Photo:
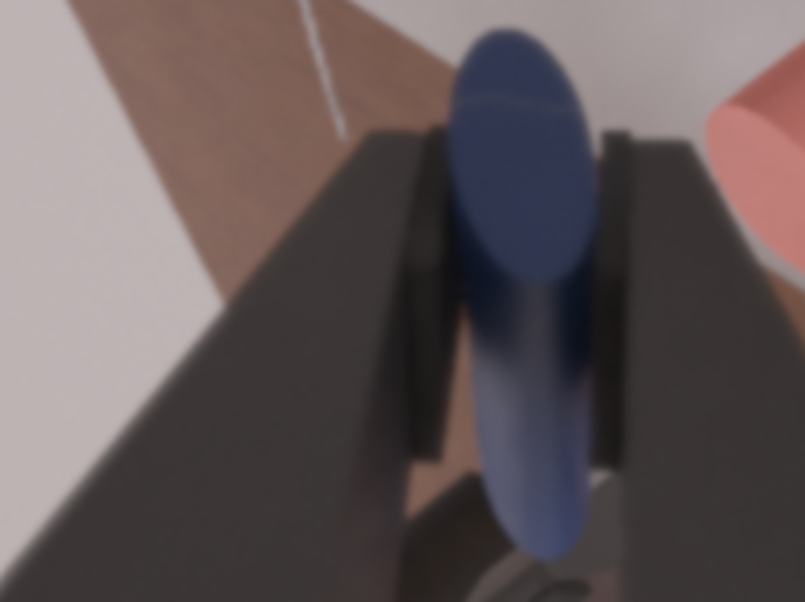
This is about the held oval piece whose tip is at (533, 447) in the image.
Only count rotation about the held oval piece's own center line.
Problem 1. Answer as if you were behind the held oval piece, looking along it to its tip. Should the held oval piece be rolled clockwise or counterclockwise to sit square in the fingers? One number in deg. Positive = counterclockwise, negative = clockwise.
-12
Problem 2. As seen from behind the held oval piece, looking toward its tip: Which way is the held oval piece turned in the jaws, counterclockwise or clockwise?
Counterclockwise
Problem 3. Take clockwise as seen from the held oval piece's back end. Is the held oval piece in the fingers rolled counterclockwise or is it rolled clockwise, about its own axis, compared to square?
Counterclockwise
